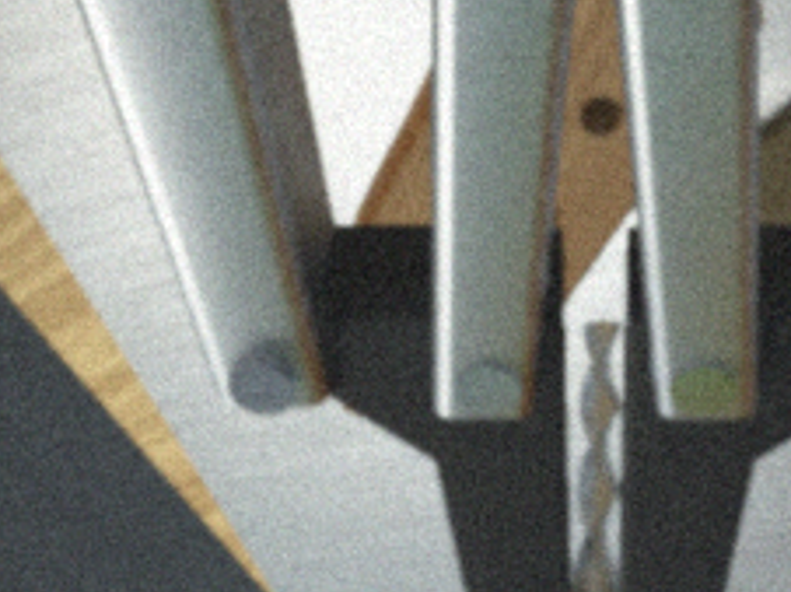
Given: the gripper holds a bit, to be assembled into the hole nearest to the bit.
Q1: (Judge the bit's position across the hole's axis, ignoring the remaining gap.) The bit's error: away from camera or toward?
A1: Away from the camera.
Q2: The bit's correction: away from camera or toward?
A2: Toward the camera.
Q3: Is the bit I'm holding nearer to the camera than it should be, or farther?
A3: It's farther than it should be.
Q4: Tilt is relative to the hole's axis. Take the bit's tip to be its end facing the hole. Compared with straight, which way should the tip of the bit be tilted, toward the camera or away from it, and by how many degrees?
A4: Away from the camera, 5°
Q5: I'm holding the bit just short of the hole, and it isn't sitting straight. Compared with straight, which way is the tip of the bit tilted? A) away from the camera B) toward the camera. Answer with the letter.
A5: B
